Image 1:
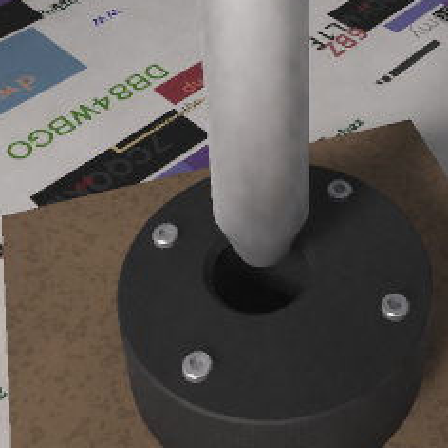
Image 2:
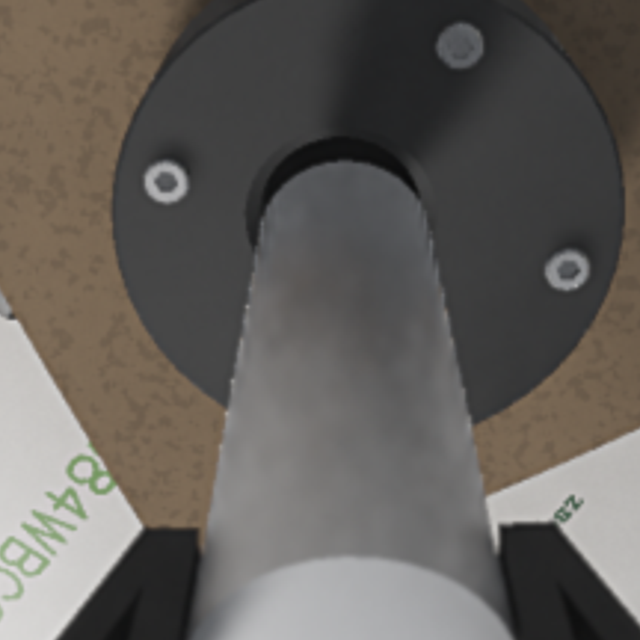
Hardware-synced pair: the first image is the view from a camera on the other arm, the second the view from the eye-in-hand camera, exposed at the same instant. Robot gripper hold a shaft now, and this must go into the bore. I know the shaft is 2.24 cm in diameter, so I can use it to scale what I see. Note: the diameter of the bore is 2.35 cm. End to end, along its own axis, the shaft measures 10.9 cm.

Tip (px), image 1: (263, 247)
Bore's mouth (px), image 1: (259, 266)
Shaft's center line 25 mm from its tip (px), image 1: (260, 168)
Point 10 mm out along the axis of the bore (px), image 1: (258, 237)
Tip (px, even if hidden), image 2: (344, 212)
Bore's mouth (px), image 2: (340, 217)
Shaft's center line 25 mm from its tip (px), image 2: (345, 273)
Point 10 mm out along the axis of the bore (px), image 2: (340, 242)
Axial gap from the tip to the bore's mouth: 4.0 mm
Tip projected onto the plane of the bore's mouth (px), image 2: (344, 203)
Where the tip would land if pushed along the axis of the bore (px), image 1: (263, 258)

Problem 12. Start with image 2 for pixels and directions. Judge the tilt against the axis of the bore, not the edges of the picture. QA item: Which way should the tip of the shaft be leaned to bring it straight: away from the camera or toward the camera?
The tip should be leaned 2° toward the camera.

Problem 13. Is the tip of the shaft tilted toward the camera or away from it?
away

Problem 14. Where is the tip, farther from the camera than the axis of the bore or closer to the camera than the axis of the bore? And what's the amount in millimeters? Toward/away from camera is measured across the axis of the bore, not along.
2.3 mm closer

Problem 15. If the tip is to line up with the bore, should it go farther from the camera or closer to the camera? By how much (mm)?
2.3 mm farther

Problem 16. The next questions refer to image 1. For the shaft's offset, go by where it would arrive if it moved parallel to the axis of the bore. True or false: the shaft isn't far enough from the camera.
False

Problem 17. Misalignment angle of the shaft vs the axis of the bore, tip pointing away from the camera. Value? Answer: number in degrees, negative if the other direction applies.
-2

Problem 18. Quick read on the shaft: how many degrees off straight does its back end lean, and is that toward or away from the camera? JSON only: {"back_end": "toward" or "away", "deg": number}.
{"back_end": "away", "deg": 2}
